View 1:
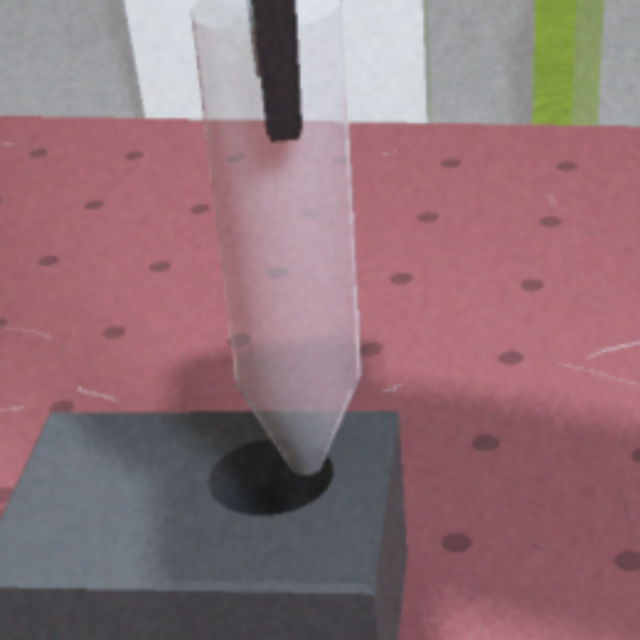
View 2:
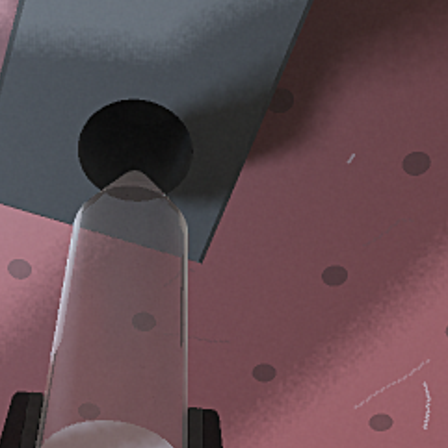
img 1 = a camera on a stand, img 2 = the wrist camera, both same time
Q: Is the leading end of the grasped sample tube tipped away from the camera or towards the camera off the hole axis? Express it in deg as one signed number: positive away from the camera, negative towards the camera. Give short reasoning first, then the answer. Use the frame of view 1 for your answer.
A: Leading end at (306, 466)
50 mm back along its center line: (283, 201)
If it were straight, that would be at (274, 205)
The difference has a component of 3.5 px away from the camera
At about 2.94 px/mm, that's 3.5 / 2.94 = 1.2 mm
Its tail end leans asin(1.2 / 50) = 1° that way, so its leading end points towards the camera
Answer: -1
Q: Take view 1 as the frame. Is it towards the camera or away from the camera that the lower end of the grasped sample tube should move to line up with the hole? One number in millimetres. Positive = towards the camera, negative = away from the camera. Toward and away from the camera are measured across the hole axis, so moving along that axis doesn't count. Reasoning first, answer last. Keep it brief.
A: View 1: leading end at (306, 466), hole at (270, 475)
View 2: leading end at (134, 182), hole at (134, 151)
Let g be the gap along the axis, d the offset away from view 1's camera, and s the offset to the right in view 1
s ≈ 6.5 mm
In view 1 it looks 0.7 mm out along the axis: 0.8 g + 0.6 d - 0.01 s = 0.7
In view 2 it looks 0.8 mm across the axis (right is positive): 1.0 d + 0.05 s = 0.8
Solving: g = 0.6 mm, d = 0.5 mm
Answer: 0.5
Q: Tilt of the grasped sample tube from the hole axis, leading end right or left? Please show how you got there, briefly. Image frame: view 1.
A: Leading end at (306, 466)
50 mm back along its center line: (283, 201)
If it were straight, that would be at (274, 205)
The difference has a component of 9.1 px right
At about 6.52 px/mm, that's 9.1 / 6.52 = 1.4 mm
Its tail end leans asin(1.4 / 50) = 2° that way, so its leading end points left
Answer: left
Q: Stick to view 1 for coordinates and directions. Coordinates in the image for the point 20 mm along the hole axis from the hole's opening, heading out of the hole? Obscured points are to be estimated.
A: (257, 381)
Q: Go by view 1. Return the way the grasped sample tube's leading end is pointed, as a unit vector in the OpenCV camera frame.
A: [0.08, 0.75, 0.65]
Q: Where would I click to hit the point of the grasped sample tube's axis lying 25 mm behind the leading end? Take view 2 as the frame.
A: (128, 253)
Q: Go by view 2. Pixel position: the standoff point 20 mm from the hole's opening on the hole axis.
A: (127, 203)
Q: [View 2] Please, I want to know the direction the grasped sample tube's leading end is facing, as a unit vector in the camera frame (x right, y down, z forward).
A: [0.09, -0.56, 0.83]
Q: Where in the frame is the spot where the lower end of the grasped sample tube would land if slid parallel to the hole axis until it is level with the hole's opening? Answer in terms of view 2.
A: (134, 180)
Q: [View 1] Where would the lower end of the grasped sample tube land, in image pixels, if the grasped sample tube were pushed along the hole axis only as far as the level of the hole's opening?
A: (306, 469)
